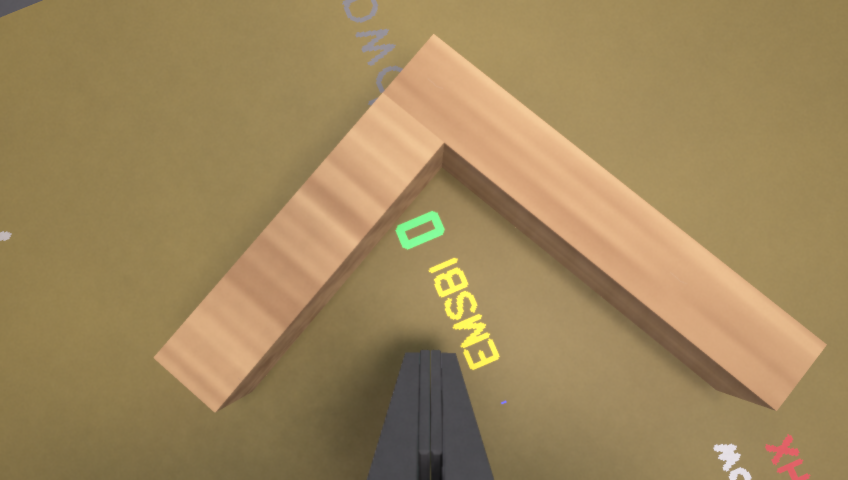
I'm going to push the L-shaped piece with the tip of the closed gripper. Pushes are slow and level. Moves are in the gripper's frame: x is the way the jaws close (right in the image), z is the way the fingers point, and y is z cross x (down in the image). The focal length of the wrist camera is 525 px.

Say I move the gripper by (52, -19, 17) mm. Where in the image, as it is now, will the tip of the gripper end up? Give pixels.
(677, 251)

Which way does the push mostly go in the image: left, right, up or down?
right

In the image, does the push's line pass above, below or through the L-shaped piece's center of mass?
Below it

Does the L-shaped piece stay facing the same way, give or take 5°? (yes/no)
no

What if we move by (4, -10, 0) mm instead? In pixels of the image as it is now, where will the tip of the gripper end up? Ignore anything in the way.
(451, 341)
